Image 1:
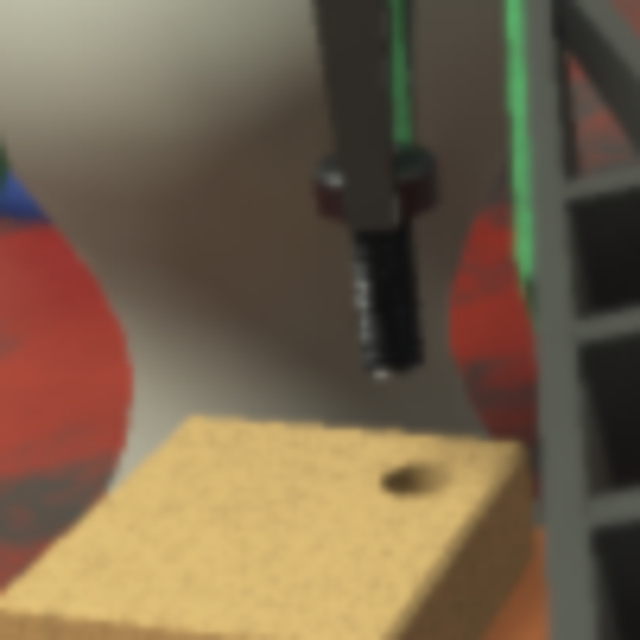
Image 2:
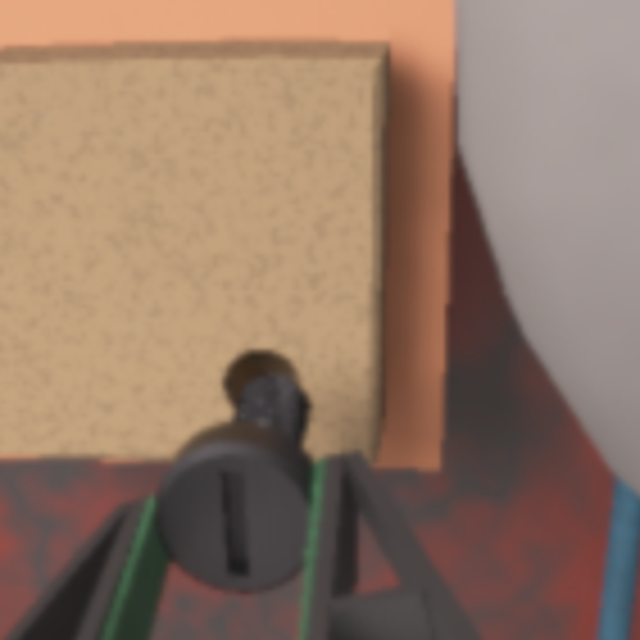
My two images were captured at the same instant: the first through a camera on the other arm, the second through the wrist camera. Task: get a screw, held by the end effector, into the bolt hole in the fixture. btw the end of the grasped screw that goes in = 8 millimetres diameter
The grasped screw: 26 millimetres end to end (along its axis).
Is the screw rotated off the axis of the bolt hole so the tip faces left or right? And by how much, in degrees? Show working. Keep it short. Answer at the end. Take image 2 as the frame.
Tip at (275, 407)
20 mm back along its center line: (246, 491)
If it were straight, that would be at (249, 492)
The difference has a component of 2.5 px left
At about 10.81 px/mm, that's 2.5 / 10.81 = 0.2 mm
Its rear end leans asin(0.2 / 20) = 1° that way, so its tip points right
So: 1° right
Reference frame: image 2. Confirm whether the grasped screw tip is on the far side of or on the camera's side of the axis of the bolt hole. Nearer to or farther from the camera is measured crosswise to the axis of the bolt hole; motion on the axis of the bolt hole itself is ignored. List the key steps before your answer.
Image 2: tip at (275, 407), bolt hole at (262, 386)
Image 1: tip at (393, 364), bolt hole at (417, 480)
Let g be the gap along the axis, d the offset away from image 2's camera, and s the offset to the right in image 2
s ≈ 2.1 mm
In image 2 it looks 1.7 mm out along the axis: 0.4 g + 0.92 d - 0.02 s = 1.7
In image 1 it looks 14.3 mm out along the axis: 0.9 g - 0.28 d + 0.33 s = 14.3
Solving: g = 13.8 mm, d = -4.1 mm
So: camera's side
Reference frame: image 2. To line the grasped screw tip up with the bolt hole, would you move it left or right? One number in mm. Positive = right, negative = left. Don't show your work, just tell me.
-2.1
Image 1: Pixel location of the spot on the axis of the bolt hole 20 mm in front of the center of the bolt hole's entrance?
(404, 328)
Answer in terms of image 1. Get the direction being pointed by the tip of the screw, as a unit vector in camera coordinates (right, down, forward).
[0.07, 0.95, 0.32]
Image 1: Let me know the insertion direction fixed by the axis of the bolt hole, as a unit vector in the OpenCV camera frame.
[0.06, 0.95, 0.31]
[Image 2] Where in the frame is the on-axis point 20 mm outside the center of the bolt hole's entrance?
(236, 459)
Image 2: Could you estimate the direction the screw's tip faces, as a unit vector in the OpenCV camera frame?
[0.05, -0.50, 0.86]
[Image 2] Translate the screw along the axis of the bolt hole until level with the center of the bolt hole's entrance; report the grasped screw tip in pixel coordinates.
(290, 360)
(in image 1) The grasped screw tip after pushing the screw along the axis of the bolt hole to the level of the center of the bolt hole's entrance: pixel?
(402, 466)
